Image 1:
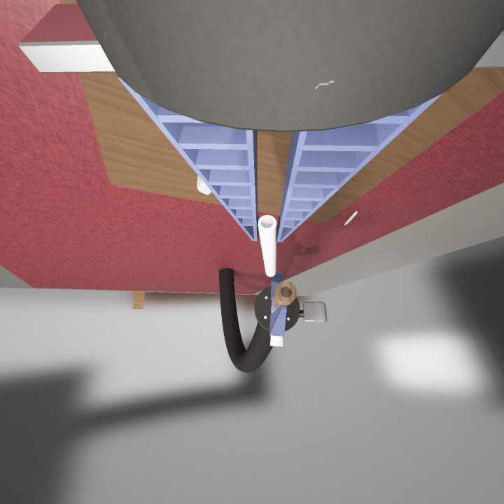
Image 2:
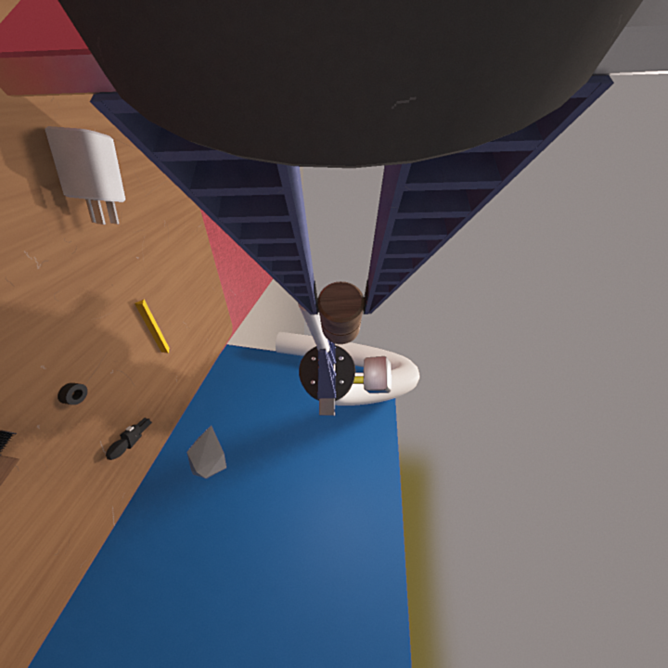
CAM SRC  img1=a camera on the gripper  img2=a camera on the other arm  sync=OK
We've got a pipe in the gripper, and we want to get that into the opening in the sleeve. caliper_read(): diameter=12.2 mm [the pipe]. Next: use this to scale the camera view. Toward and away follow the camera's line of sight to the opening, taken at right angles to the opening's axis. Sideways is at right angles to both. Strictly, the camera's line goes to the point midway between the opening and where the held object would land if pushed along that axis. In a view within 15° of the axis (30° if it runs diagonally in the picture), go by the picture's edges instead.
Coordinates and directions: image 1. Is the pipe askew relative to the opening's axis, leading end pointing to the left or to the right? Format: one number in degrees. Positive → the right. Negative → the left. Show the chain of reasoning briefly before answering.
Leading end at (270, 271)
50 mm back along its center line: (269, 257)
If it were straight, that would be at (273, 256)
The difference has a component of 2.9 px to the left
At about 1.05 px/mm, that's 2.9 / 1.05 = 2.8 mm
Its back end leans asin(2.8 / 50) = 3° that way, so its leading end points to the right
Final answer: 3
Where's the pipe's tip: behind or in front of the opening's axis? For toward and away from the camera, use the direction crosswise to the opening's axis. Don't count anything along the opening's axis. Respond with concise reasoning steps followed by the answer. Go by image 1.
Image 1: leading end at (270, 271), opening at (286, 291)
Image 2: leading end at (306, 302), opening at (340, 326)
Let g be the gap along the axis, d the offset away from image 1's camera, and s the offset to the right in image 1
s ≈ -24.0 mm
In image 1 it looks 10.7 mm out along the axis: 0.24 g + 0.95 d + 0.2 s = 10.7
In image 2 it looks -15.8 mm out along the axis: 0.4 g + 0.29 d + 0.87 s = -15.8
Solving: g = 1.1 mm, d = 16.0 mm
Final answer: Behind
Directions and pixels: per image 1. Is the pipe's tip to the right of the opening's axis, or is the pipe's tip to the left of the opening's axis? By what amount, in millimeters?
Left, 24.0 mm
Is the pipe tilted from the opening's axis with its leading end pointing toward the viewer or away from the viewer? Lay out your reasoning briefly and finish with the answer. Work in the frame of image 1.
Leading end at (270, 271)
50 mm back along its center line: (269, 257)
If it were straight, that would be at (273, 256)
The difference has a component of 2.9 px toward the viewer
At about 0.97 px/mm, that's 2.9 / 0.97 = 3.0 mm
Its back end leans asin(3.0 / 50) = 3° that way, so its leading end points away from the viewer
Final answer: Away
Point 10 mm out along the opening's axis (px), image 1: (287, 289)
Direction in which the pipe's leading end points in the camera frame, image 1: [0.12, 0.35, 0.93]
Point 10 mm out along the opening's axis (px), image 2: (340, 332)
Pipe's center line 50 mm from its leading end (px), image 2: (315, 327)
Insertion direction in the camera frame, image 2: [-0.03, -0.37, -0.93]
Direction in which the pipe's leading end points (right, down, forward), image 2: [-0.07, -0.30, -0.95]
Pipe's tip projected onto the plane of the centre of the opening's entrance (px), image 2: (306, 301)
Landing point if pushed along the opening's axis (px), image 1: (270, 272)
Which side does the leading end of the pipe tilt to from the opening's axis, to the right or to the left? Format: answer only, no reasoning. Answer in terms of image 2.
Left
